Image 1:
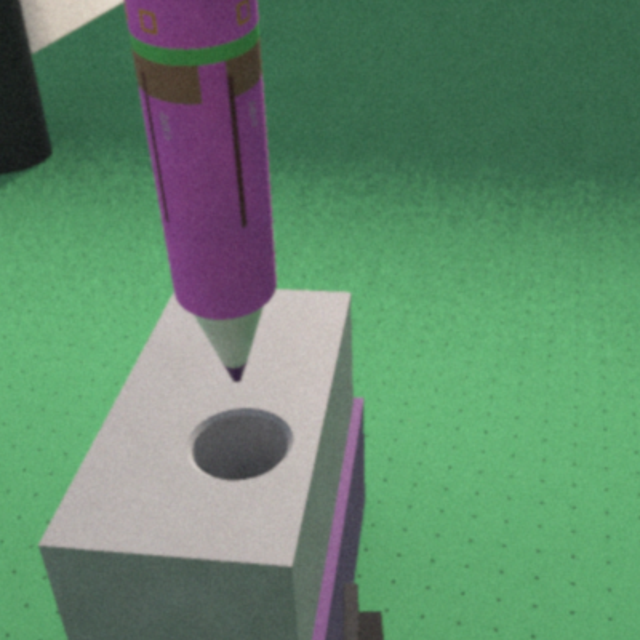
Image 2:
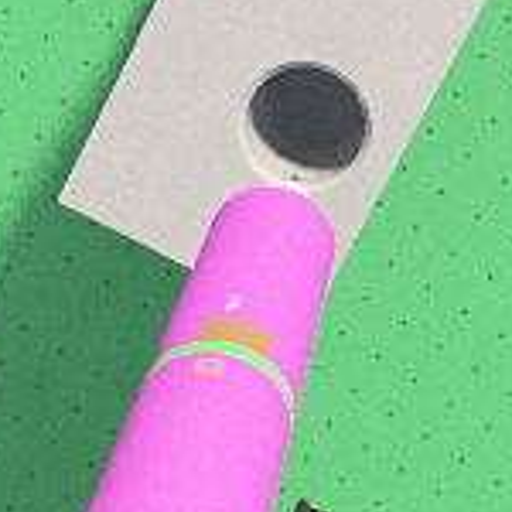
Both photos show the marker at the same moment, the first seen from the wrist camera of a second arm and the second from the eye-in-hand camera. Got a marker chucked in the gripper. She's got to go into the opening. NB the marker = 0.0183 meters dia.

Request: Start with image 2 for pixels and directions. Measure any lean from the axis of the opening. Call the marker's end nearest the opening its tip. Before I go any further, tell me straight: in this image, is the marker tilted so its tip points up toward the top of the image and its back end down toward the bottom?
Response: Yes
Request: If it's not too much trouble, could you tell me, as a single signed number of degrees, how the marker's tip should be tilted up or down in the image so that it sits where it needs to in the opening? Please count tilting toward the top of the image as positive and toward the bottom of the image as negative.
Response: -8°
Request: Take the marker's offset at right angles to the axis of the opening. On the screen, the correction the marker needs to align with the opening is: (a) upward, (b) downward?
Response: (a) upward
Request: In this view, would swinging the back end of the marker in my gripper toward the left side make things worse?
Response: Yes
